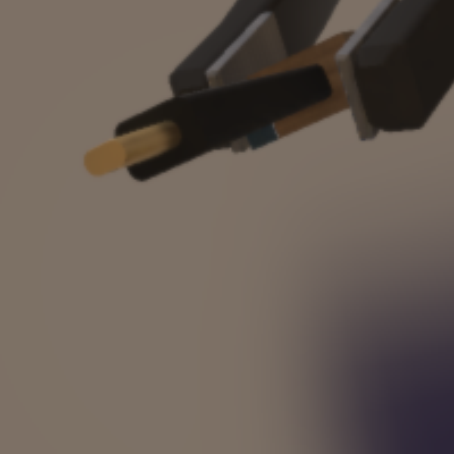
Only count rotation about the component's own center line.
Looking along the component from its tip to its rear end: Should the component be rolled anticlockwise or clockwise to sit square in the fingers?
clockwise
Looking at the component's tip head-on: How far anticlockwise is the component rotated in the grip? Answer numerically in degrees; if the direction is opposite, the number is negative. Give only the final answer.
15.9
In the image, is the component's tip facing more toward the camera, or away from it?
toward
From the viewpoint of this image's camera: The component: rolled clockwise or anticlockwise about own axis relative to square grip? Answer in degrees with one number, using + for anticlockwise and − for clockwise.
15.9
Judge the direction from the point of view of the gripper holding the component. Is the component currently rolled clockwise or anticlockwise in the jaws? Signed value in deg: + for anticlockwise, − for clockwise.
-15.9
